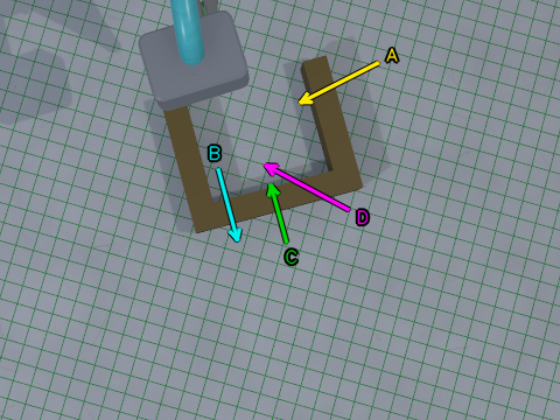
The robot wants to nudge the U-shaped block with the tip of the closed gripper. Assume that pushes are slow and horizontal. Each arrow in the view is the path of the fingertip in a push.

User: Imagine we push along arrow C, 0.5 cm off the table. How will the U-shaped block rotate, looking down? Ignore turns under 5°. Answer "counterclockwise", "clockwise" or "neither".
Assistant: neither
